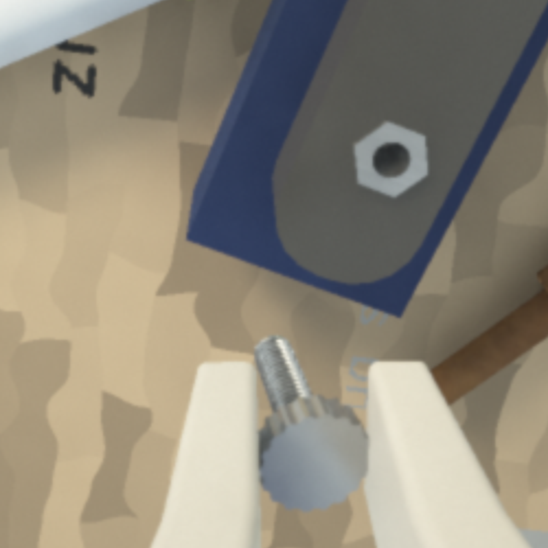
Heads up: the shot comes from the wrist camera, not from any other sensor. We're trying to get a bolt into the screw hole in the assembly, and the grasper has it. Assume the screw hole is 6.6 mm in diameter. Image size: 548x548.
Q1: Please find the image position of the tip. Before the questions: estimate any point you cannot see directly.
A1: (272, 351)
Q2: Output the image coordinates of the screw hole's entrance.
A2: (391, 160)
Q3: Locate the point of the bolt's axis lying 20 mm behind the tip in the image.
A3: (306, 437)
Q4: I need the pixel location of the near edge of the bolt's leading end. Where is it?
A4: (267, 335)
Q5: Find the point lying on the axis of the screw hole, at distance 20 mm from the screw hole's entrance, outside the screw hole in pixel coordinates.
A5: (415, 205)
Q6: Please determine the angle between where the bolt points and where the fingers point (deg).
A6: 10.9°
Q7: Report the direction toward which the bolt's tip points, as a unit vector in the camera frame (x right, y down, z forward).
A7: [-0.18, -0.31, 0.93]
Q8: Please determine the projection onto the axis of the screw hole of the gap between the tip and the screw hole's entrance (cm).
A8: 2.48 cm
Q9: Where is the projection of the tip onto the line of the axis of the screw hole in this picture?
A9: (421, 218)
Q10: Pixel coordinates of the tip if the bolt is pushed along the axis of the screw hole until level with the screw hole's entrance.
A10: (267, 274)
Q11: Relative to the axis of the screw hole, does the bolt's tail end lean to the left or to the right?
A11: Right
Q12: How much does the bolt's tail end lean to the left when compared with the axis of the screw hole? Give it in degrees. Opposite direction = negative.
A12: -10.1
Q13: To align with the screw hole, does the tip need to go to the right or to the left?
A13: Right
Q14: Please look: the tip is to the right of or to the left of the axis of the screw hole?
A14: Left
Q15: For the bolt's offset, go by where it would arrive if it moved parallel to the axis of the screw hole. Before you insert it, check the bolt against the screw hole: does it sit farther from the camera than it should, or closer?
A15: Farther
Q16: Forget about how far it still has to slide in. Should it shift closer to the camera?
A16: Yes
